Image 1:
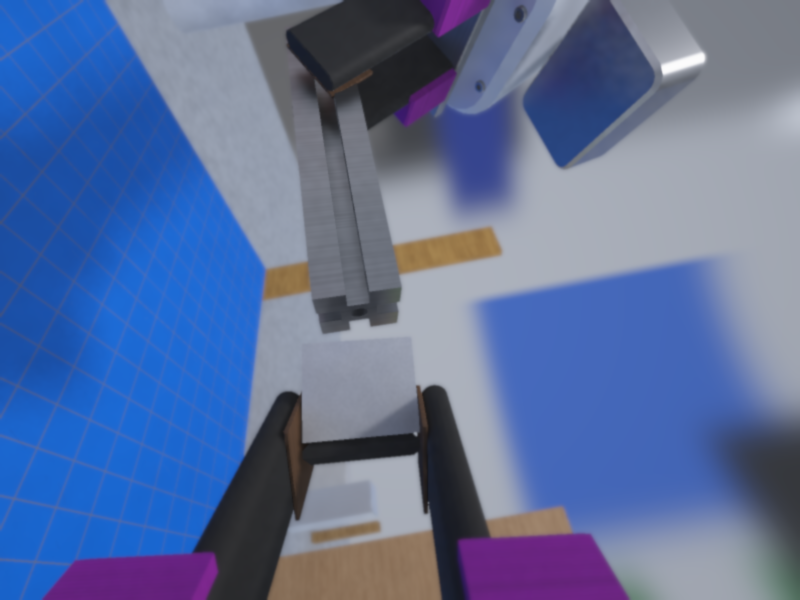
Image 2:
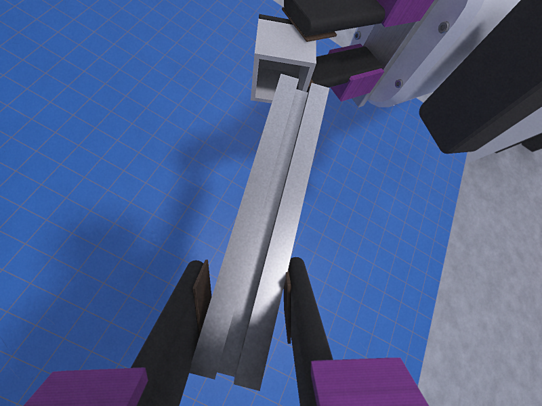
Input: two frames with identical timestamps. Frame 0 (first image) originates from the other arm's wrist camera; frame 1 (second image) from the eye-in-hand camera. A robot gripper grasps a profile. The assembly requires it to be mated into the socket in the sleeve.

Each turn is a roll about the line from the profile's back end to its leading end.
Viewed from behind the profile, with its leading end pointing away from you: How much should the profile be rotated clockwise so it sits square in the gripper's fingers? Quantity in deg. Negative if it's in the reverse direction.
-6
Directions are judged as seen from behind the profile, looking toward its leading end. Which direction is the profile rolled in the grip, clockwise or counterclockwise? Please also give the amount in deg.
6° clockwise
